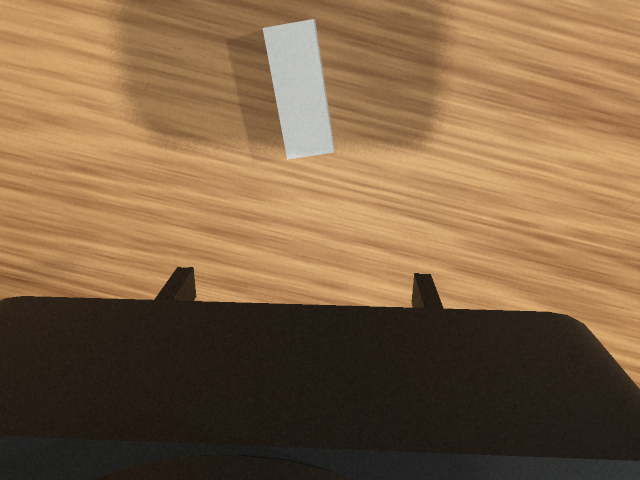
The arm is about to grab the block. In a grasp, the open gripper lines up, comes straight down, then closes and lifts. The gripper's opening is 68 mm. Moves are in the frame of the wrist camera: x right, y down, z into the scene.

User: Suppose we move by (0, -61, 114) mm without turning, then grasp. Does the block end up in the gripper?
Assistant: Yes
